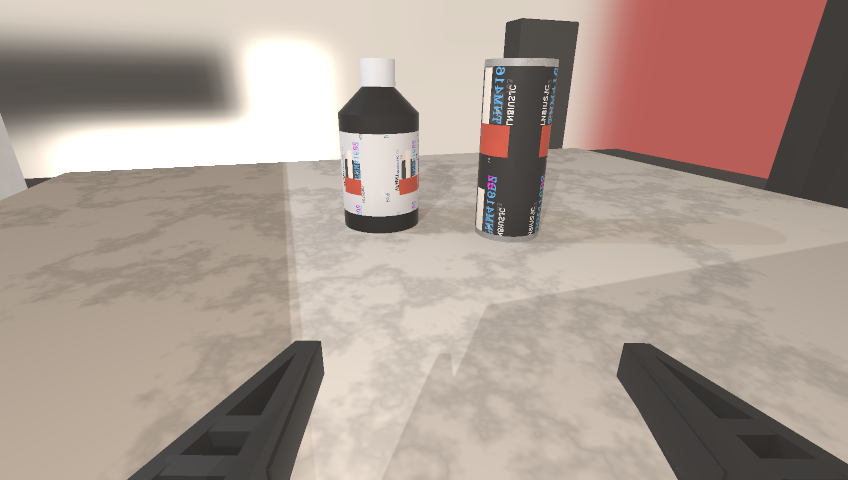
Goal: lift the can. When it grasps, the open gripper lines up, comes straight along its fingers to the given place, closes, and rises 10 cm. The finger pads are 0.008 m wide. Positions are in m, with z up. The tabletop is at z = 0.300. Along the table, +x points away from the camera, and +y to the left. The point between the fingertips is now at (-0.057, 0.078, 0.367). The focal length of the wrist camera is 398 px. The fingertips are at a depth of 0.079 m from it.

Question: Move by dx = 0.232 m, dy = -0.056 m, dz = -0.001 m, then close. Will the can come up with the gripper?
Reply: No

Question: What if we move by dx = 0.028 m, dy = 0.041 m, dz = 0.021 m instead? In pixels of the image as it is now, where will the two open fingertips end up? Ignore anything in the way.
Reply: (176, 211) and (417, 213)

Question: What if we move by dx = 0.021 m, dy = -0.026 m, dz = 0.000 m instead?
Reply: (446, 303) and (683, 305)

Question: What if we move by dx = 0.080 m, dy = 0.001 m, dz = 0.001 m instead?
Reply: (368, 221) and (521, 222)

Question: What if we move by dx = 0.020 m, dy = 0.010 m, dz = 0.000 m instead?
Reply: (301, 303) and (541, 305)
